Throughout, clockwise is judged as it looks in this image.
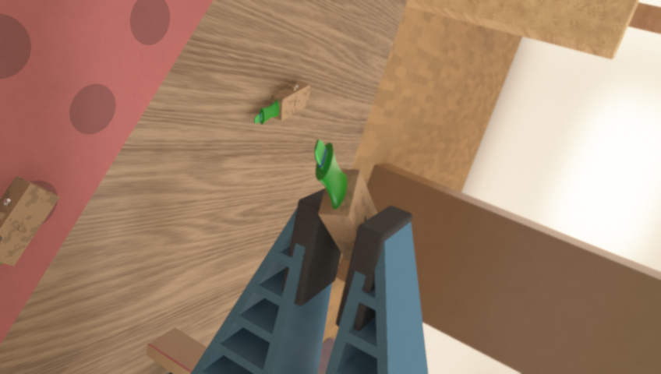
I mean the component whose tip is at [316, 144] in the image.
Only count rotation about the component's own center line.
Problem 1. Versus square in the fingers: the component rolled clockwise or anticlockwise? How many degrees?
Anticlockwise, 17°

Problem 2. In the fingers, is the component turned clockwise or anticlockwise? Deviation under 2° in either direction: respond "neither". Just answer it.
Anticlockwise
